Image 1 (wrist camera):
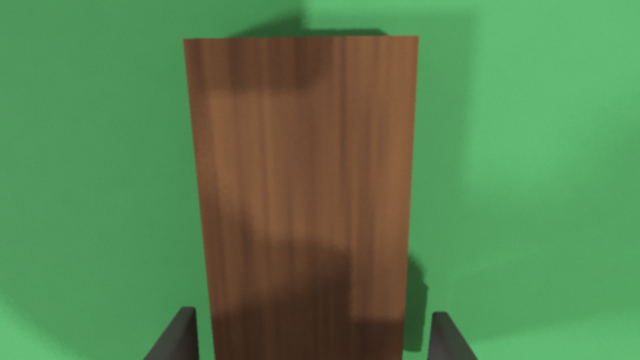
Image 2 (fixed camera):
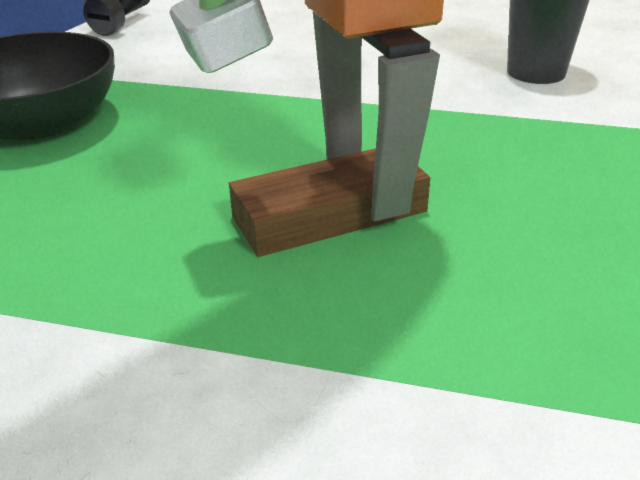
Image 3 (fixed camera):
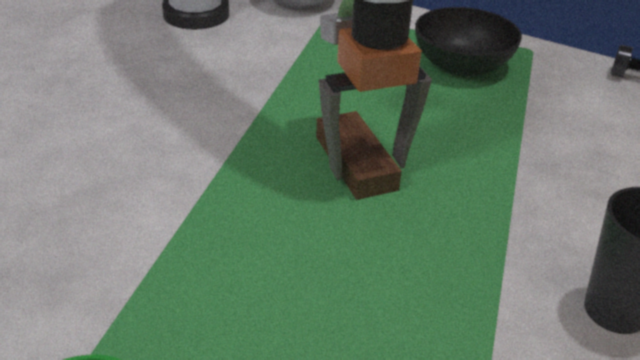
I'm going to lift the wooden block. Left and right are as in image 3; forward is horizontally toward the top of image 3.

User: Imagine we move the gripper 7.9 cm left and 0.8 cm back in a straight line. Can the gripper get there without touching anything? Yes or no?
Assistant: No
